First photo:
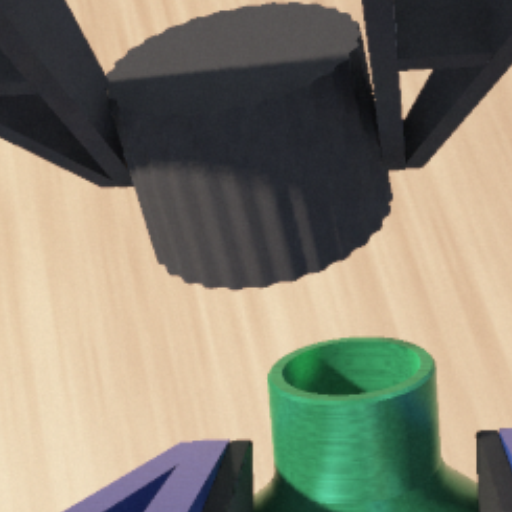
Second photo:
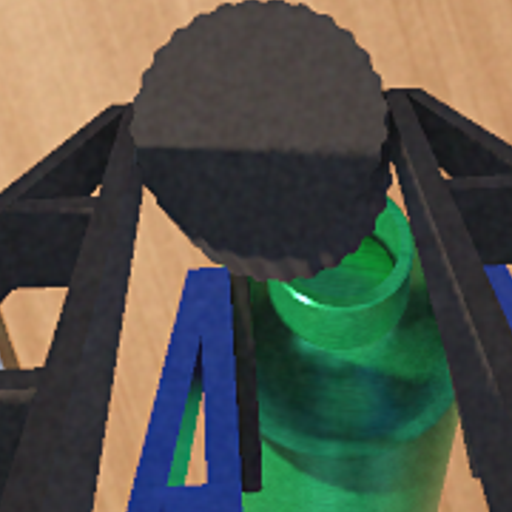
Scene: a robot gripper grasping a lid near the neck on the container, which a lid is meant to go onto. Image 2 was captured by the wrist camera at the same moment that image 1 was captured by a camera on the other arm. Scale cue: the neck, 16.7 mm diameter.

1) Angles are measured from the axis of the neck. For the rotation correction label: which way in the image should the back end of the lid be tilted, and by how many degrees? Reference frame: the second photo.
Right, 5°
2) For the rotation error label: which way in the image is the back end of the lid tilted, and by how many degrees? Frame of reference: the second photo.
Left, 5°
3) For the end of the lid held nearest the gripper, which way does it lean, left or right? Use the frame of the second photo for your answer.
left
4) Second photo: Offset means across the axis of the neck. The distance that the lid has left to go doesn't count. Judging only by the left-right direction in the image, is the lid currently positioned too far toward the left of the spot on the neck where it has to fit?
Yes
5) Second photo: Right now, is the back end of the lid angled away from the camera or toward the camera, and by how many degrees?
Toward the camera, 18 degrees
